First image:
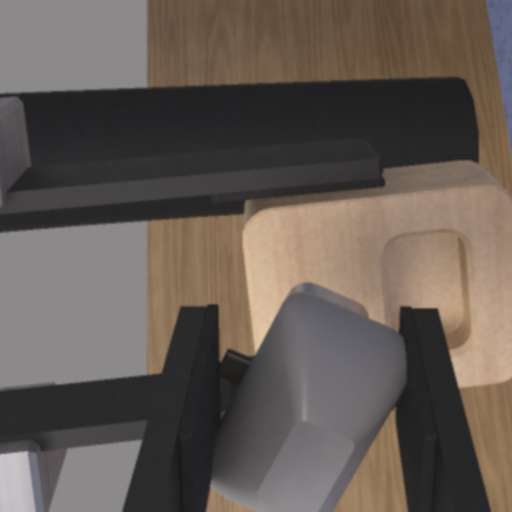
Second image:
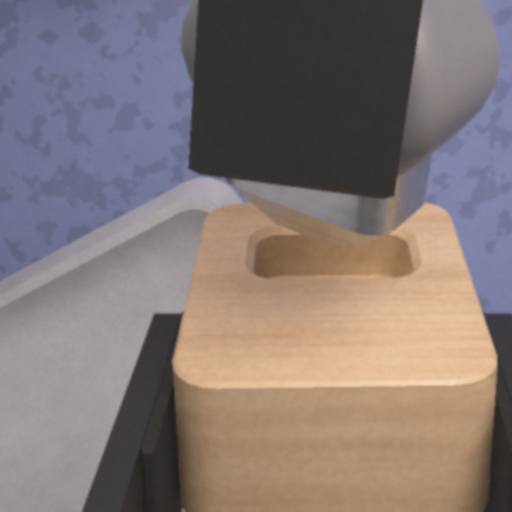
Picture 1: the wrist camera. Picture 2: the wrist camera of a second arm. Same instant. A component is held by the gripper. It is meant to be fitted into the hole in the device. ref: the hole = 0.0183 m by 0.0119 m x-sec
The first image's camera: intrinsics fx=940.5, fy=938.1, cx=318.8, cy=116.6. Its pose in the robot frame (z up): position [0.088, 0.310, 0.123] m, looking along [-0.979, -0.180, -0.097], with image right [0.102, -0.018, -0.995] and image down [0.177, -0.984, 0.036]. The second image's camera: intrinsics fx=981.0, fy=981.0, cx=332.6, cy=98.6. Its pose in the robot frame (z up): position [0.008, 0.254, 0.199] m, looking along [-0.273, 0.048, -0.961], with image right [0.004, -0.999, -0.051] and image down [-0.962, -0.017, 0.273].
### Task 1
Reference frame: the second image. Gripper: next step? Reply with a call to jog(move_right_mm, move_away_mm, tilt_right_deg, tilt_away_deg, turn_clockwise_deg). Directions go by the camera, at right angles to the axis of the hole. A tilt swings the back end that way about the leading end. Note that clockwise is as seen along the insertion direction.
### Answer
jog(1.3, 18.4, -6, 3, -31)
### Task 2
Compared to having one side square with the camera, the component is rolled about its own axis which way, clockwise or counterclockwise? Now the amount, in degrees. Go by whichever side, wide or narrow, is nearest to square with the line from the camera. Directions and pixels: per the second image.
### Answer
clockwise, 27.2°
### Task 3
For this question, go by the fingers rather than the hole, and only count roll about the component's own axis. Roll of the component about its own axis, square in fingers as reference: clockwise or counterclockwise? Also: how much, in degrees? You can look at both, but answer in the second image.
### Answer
clockwise, 25.1°
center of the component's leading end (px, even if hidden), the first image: (307, 333)
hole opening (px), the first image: (429, 296)
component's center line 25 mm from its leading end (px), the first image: (305, 451)
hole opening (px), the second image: (332, 250)
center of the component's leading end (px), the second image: (320, 224)
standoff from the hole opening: 12.2 mm
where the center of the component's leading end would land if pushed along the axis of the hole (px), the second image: (320, 336)
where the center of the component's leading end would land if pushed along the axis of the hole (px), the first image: (303, 299)
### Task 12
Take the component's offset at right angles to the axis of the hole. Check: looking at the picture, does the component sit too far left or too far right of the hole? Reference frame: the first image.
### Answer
Too far left
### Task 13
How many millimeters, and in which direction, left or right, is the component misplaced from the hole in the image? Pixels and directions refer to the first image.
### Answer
17.8 mm, left
